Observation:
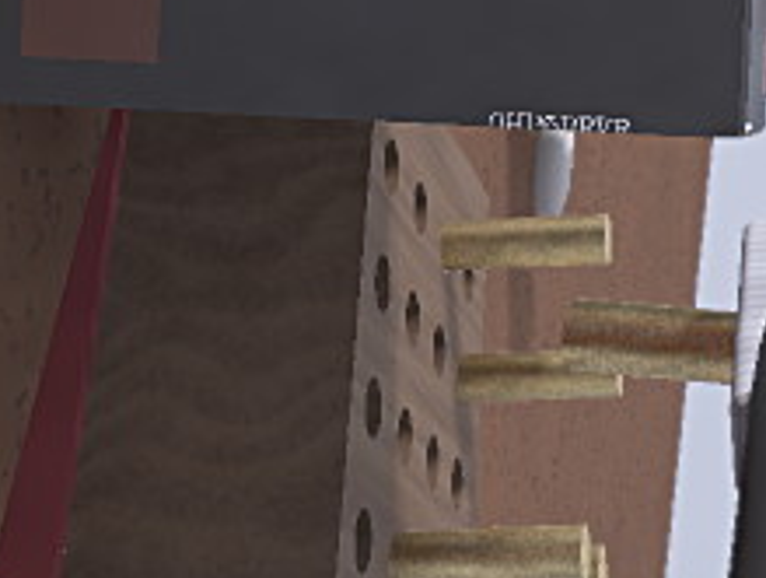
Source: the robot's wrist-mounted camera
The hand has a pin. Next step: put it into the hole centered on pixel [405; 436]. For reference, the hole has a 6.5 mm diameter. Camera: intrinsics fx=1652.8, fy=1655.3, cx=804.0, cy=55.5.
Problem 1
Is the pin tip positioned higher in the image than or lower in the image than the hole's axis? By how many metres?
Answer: 0.0093 m higher
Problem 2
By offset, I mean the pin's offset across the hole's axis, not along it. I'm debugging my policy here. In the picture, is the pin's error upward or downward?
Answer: Upward
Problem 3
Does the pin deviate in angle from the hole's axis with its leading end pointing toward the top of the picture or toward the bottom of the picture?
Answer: up
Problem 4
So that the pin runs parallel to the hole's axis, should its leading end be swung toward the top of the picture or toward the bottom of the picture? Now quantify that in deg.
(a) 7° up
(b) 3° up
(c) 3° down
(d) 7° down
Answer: d
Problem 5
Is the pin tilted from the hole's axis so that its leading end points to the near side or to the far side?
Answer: far side
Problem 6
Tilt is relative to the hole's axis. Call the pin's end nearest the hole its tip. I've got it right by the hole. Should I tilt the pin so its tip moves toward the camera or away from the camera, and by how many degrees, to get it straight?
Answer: Tip toward the camera, 16°
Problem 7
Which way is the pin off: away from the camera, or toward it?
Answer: toward
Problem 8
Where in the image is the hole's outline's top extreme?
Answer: (405, 407)
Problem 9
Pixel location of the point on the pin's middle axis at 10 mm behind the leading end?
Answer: (682, 343)
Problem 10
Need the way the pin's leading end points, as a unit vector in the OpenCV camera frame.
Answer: [-0.95, -0.03, 0.30]
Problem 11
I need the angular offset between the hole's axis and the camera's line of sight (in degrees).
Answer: 76
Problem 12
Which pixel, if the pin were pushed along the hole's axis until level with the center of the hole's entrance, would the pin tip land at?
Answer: (284, 346)
